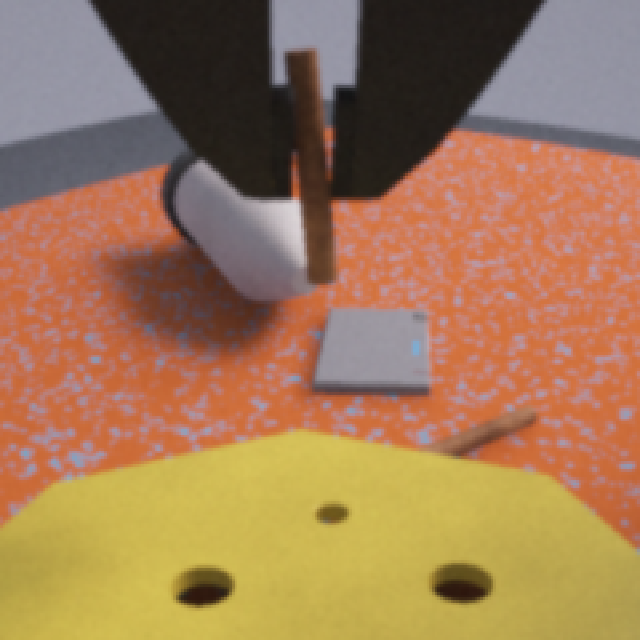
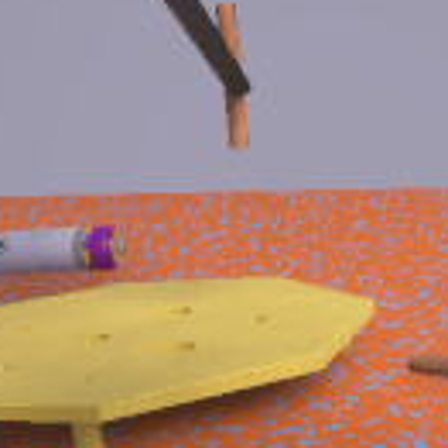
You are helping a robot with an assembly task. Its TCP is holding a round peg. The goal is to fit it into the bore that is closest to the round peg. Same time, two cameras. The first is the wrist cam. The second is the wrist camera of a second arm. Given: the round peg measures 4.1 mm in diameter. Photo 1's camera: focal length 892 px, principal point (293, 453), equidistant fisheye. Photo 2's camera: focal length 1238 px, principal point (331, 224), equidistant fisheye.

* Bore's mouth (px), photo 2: (254, 319)
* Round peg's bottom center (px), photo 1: (323, 280)
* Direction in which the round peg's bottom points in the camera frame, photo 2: [0.11, 0.99, 0.08]
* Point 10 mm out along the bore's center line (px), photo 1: (329, 453)
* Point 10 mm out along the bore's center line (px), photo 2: (249, 272)
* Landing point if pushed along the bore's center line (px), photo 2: (258, 318)

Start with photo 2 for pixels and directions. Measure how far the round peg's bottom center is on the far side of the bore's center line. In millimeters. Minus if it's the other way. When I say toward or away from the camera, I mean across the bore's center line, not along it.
0.5

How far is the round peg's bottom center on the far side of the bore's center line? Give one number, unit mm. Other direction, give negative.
0.5
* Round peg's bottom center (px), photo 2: (240, 149)

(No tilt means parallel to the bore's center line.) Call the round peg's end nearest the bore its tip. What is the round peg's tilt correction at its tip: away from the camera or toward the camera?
The tip needs 4° away from the camera.

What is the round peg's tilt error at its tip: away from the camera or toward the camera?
The tip is off by 4° toward the camera.
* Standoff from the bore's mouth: 35.4 mm
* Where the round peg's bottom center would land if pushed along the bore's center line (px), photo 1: (328, 509)
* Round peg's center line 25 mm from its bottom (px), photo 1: (304, 87)
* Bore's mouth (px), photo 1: (330, 512)
